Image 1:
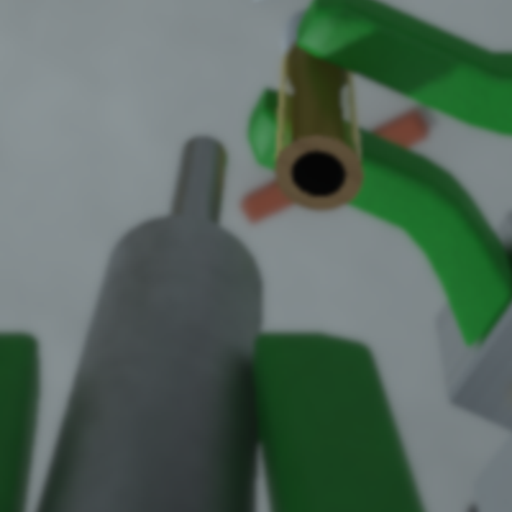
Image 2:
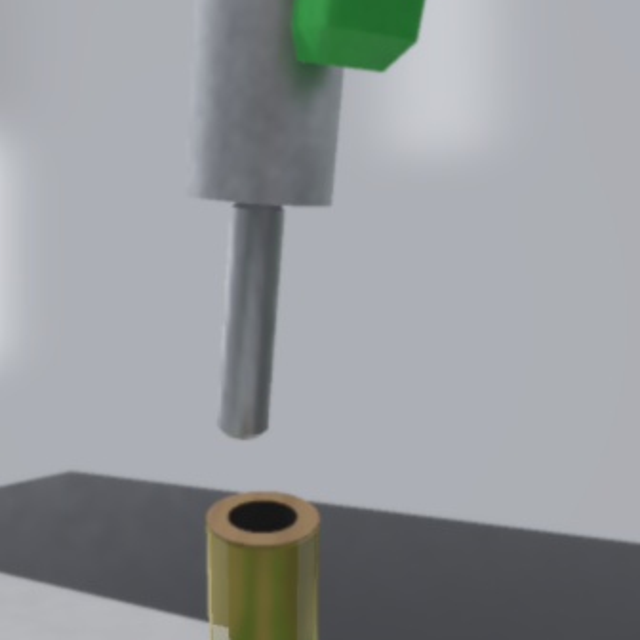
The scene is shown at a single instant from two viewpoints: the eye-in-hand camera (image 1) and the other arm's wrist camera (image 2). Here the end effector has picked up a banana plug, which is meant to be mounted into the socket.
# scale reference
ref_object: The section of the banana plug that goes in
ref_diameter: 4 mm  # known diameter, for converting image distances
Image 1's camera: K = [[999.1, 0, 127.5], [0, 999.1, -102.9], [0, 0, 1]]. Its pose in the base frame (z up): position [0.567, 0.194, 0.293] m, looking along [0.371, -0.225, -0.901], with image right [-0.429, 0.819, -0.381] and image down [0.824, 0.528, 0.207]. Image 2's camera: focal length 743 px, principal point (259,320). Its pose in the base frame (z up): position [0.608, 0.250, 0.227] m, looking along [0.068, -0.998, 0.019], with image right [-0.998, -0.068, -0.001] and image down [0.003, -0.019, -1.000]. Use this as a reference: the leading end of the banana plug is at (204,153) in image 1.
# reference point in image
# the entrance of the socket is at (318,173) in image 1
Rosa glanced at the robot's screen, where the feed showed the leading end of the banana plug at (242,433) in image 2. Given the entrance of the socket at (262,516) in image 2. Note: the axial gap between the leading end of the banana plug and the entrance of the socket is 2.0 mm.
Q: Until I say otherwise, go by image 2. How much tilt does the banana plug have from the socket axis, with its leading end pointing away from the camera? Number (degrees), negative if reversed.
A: -0.6
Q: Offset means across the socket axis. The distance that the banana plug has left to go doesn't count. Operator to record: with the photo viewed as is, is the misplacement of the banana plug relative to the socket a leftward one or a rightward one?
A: Leftward
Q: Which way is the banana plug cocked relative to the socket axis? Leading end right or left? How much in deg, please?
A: Left, 4.4°
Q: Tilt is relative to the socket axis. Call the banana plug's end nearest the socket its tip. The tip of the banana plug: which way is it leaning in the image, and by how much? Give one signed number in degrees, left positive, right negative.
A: 4.4°
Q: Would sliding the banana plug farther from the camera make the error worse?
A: Yes
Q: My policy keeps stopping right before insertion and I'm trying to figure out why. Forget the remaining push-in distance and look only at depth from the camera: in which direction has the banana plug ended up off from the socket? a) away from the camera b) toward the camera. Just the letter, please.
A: a
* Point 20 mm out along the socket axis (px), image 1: (320,347)
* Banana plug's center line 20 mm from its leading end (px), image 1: (180,305)
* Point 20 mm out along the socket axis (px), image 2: (261,210)
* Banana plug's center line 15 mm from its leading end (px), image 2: (255,241)
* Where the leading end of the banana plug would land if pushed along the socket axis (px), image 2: (242,457)
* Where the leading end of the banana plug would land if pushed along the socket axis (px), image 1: (206,140)
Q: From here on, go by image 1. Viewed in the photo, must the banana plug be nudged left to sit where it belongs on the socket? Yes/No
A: No
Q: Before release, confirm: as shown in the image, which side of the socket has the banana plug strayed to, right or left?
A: Left
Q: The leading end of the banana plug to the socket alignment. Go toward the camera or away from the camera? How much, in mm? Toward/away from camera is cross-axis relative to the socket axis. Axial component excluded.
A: Away, 2.0 mm
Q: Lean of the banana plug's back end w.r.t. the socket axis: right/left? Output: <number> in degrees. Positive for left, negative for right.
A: -0.9
